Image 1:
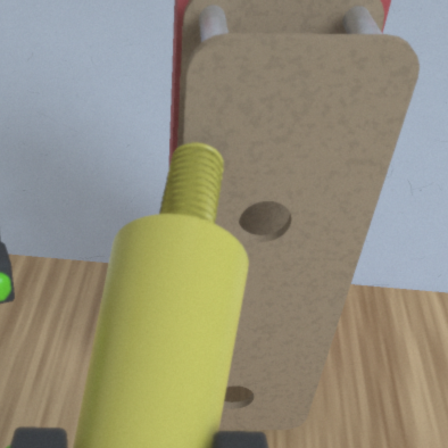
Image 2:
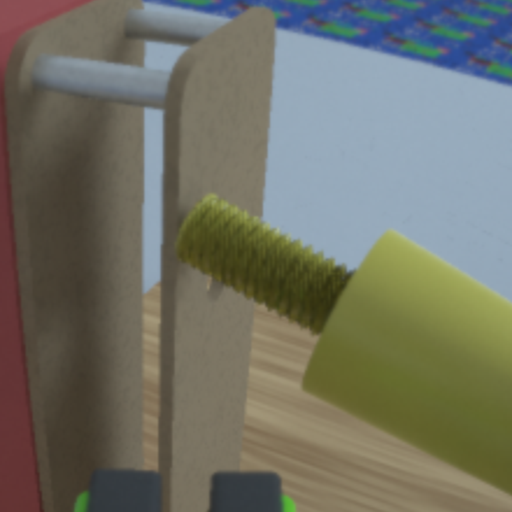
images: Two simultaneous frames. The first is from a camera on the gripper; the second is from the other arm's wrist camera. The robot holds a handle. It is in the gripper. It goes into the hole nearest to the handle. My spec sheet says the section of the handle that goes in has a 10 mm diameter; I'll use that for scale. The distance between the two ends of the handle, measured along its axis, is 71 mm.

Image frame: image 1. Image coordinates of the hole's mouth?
(264, 222)
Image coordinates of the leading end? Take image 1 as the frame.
(197, 161)
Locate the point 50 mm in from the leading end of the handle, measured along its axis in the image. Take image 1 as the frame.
(150, 413)
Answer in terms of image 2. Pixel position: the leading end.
(195, 226)
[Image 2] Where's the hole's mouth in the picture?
(219, 270)
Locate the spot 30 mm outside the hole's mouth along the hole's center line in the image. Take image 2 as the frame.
(412, 316)
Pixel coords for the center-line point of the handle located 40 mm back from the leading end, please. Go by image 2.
(472, 379)
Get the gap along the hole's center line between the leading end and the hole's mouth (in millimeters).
1.3 mm
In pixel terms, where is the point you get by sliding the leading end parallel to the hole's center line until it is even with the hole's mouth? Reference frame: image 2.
(185, 224)
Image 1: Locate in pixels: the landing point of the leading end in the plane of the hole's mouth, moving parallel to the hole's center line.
(197, 157)
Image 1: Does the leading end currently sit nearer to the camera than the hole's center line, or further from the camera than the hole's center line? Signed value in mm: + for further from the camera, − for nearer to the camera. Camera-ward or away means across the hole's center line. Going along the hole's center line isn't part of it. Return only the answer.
-17.9
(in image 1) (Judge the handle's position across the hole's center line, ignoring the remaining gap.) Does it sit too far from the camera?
No.
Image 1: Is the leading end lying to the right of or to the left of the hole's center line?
left
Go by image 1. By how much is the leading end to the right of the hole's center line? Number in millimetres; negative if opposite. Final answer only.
-11.1
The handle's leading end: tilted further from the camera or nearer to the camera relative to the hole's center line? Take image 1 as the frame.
nearer
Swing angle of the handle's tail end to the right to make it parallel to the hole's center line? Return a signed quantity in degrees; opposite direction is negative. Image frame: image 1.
11.6
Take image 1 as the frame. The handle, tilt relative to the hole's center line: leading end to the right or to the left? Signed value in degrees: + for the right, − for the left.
11.6
